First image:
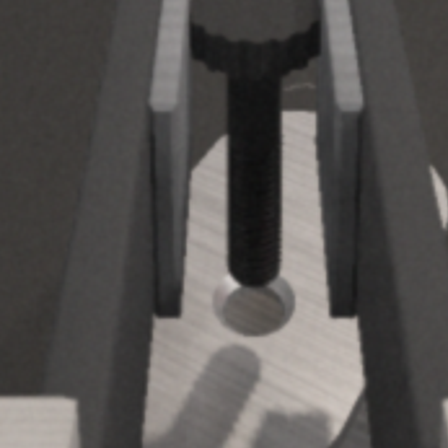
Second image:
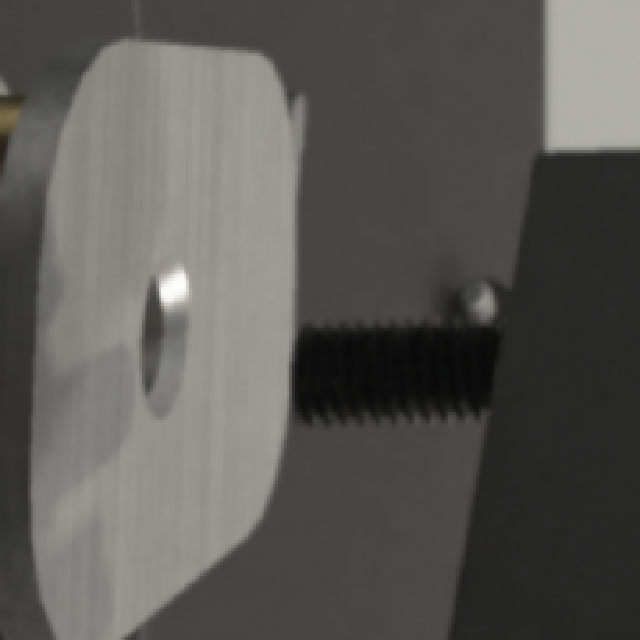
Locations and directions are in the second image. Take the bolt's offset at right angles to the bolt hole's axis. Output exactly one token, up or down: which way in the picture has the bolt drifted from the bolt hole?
down

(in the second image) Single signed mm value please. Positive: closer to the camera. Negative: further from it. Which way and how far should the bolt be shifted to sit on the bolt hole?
-3.3

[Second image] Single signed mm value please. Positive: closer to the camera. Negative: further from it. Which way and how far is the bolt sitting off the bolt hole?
3.3

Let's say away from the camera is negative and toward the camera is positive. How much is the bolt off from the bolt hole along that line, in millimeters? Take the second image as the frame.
+3.3 mm
